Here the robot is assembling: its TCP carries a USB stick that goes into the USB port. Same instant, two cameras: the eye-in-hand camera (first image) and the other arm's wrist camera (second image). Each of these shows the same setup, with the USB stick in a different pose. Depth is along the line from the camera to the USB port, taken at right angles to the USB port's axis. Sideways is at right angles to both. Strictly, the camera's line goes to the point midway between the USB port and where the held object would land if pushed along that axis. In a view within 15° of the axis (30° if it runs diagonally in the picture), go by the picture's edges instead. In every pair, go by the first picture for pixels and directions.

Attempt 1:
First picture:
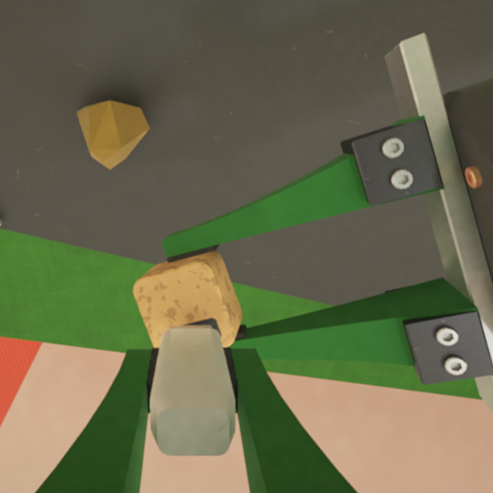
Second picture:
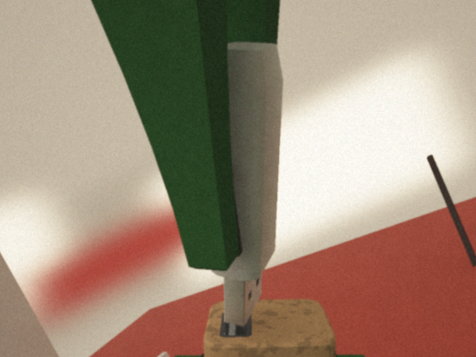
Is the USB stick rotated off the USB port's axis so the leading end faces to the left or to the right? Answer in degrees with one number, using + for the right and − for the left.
-9

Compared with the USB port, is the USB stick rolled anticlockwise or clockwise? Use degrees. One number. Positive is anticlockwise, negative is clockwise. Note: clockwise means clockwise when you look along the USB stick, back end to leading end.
-19

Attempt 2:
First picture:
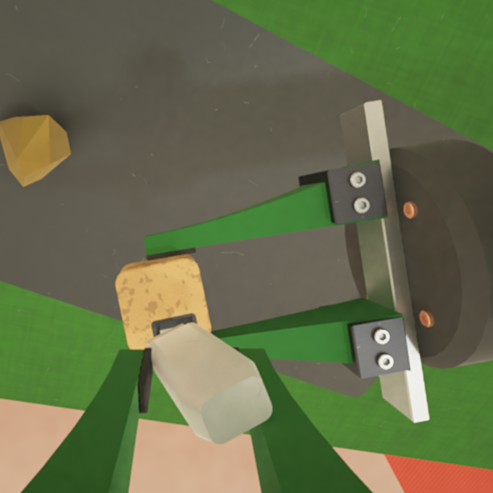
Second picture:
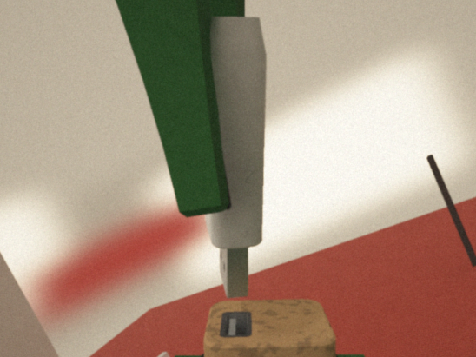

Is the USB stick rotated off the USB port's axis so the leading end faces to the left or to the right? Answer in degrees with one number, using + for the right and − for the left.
-12

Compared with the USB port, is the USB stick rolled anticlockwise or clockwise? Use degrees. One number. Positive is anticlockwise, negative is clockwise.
10
